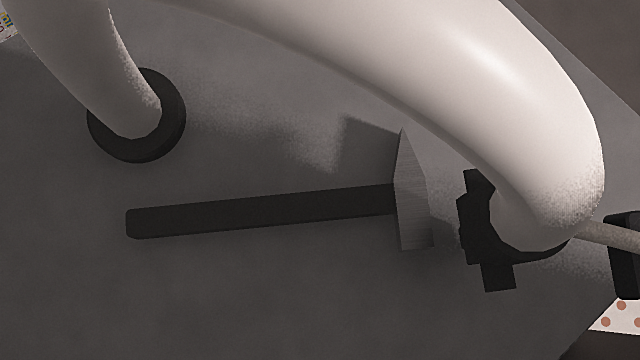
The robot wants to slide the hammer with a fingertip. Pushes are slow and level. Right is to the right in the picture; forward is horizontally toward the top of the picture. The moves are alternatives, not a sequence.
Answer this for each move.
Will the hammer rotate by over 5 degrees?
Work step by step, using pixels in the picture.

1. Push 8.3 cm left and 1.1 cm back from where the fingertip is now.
Center of mass: (391, 202)
Path: (466, 238) to (375, 250)
Looking along the push, its line passes 4.1 cm left of the center of mass.
Pushing on the left turns it clockwise.
Answer: Yes.

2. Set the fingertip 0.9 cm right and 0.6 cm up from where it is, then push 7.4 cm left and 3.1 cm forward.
Center of mass: (391, 202)
Path: (477, 237) to (395, 203)
Looking along the push, its line passes 0.1 cm right of the center of mass.
That leaves almost no lever to turn it.
Answer: No.

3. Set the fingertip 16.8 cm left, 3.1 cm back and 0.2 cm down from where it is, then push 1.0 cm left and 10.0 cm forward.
Center of mass: (391, 202)
Path: (283, 272) to (273, 165)
Looking along the push, its line passes 10.5 cm left of the center of mass.
Pushing on the left turns it clockwise.
Answer: Yes.

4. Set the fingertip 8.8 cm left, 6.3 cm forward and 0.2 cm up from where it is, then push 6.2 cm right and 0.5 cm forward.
Center of mass: (391, 202)
Path: (369, 170) to (435, 164)
Looking along the push, its line passes 3.2 cm left of the center of mass.
Pushing on the left turns it clockwise.
Answer: Yes.

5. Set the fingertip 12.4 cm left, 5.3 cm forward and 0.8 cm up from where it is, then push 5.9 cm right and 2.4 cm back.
Center of mass: (391, 202)
Path: (330, 179) to (395, 204)
Looking along the push, its line passes 0.1 cm right of the center of mass.
The fingertip meets that side 62° from head-on, so it slides along it, and the force ends up right of the center of mass.
That turns it counterclockwise.
Answer: Yes.

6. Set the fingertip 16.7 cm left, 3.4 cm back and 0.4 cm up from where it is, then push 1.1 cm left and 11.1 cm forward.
Center of mass: (391, 202)
Path: (282, 275) to (272, 155)
Looking along the push, its line passes 10.5 cm left of the center of mass.
Pushing on the left turns it clockwise.
Answer: Yes.
